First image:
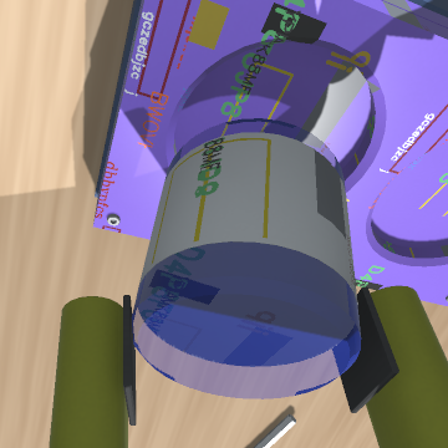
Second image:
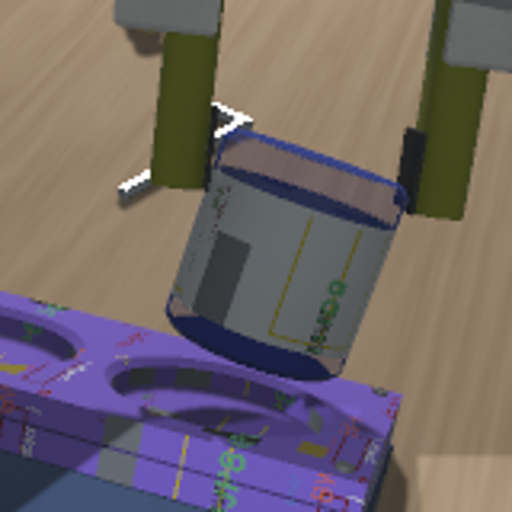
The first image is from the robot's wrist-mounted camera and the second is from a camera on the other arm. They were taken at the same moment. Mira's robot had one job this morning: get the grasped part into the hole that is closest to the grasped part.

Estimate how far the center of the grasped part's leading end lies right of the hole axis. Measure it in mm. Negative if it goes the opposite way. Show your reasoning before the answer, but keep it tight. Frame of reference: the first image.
Leading end at [251, 193], hole at [272, 150]
Gap along the axis ≈ 11.0 mm
Pushed straight in, it lands at [248, 165]
Its miss has a component of 26.2 px left
Scale that way ≈ 3.92 px/mm
Offset = 26.2 / 3.92 = 6.7 mm
Answer: -6.7

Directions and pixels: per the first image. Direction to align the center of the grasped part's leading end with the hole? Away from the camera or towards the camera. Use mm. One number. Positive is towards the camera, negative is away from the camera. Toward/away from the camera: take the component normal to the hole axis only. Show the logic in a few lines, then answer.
The first image: leading end at [251, 193], hole at [272, 150]
The second image: leading end at [250, 347], hole at [219, 393]
Let g be the gap along the axis, d the offset away from the first image's camera, and s the offset to the right in the first image
s ≈ -6.7 mm
In the first image it looks 9.1 mm out along the axis: 0.61 g + 0.79 d + 0.04 s = 9.1
In the second image it looks 12.1 mm out along the axis: 0.96 g + 0.26 d - 0.11 s = 12.1
Solving: g = 10.9 mm, d = 3.4 mm
Answer: 3.4

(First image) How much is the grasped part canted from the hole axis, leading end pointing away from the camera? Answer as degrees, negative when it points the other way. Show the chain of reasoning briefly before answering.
Leading end at [251, 193]
30 mm back along its center line: [244, 288]
If it were straight, that would be at [263, 289]
The difference has a component of 3.6 px towards the camera
At about 2.74 px/mm, that's 3.6 / 2.74 = 1.3 mm
Its tail end leans asin(1.3 / 30) = 2° that way, so its leading end points away from the camera
Answer: 2

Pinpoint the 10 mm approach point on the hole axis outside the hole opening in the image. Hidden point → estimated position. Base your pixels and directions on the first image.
[276, 175]

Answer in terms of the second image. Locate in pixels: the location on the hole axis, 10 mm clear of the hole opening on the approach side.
[227, 352]

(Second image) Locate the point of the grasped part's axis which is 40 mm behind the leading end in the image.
[309, 185]

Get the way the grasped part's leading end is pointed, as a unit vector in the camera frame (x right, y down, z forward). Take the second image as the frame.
[-0.32, 0.92, 0.24]

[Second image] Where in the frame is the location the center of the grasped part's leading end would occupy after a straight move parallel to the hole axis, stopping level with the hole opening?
[241, 391]
